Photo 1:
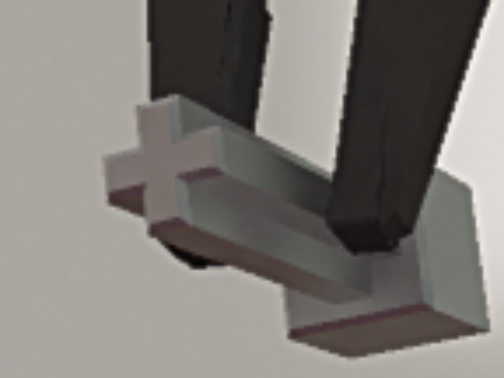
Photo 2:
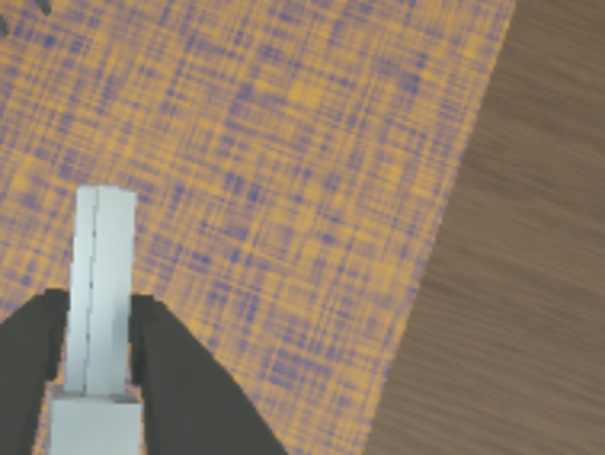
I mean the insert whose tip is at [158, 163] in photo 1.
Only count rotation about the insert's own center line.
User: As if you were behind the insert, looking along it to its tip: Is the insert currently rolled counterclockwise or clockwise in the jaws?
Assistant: clockwise
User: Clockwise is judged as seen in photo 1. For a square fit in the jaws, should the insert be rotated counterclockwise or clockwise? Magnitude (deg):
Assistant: 7 degrees clockwise
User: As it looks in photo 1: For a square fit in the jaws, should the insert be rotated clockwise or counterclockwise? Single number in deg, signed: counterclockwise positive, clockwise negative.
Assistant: -7
